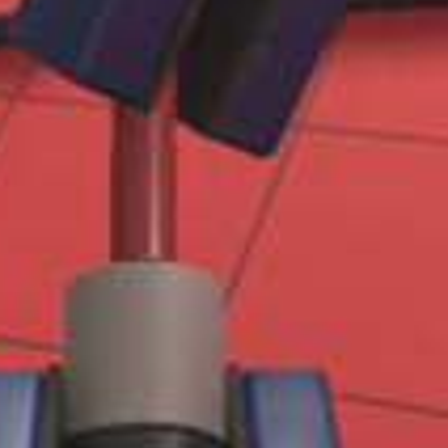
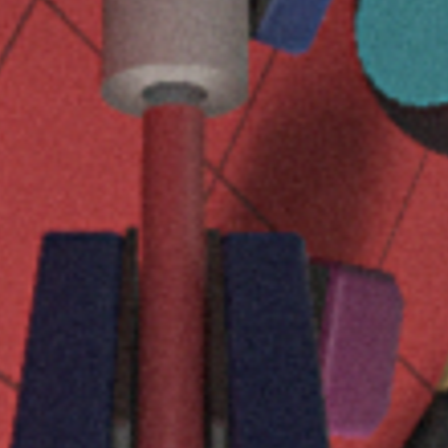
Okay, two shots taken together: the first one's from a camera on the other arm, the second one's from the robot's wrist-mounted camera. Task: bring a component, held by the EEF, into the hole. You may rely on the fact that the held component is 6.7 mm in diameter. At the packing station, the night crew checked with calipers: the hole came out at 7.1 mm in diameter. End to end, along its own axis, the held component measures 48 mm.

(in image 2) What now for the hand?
It's lined up and straight, so guide it straight in.
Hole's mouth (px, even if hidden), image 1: (143,295)
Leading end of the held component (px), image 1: (143,272)
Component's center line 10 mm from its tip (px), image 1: (143,183)
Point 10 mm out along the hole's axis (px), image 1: (143,204)
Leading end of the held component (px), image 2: (174,115)
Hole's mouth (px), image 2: (174,94)
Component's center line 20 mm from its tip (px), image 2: (171,299)
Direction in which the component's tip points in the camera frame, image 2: [0.01, -0.95, 0.32]
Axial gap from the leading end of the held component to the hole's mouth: 2 mm
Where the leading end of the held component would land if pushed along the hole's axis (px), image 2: (174,94)
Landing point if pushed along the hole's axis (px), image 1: (143,295)
